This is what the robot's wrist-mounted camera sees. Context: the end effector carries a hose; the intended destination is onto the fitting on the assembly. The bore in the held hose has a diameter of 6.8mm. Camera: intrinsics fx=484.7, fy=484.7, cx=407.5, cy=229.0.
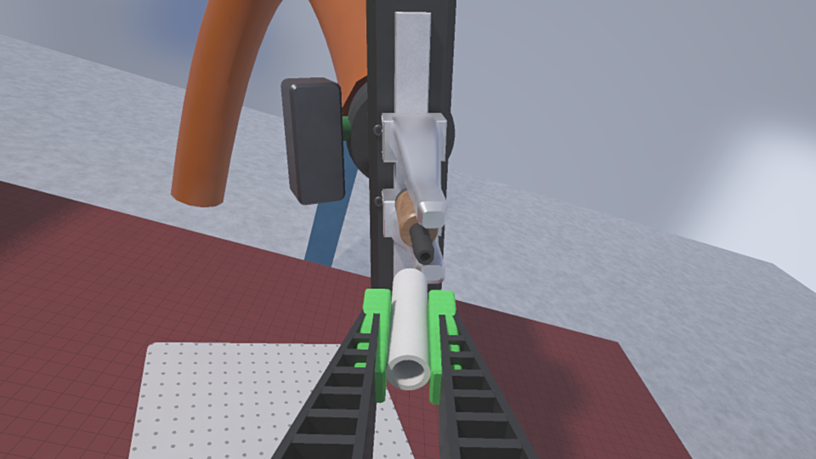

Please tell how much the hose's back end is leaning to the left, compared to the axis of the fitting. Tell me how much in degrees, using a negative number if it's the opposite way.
+5.4
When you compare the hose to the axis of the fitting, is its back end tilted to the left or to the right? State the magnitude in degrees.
5.4° left
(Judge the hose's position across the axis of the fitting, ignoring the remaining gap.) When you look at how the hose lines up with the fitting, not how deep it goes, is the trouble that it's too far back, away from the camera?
Yes
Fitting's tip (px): x=425, y=257
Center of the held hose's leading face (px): x=410, y=282
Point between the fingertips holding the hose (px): x=409, y=304
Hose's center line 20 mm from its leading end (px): x=409, y=325
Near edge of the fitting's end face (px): x=423, y=249
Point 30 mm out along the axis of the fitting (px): x=439, y=315
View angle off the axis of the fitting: 28.1°
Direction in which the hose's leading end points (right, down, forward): [0.01, -0.41, 0.91]
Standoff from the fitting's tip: 9.7 mm
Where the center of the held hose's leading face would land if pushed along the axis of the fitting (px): x=407, y=265
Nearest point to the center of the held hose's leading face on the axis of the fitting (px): x=429, y=273
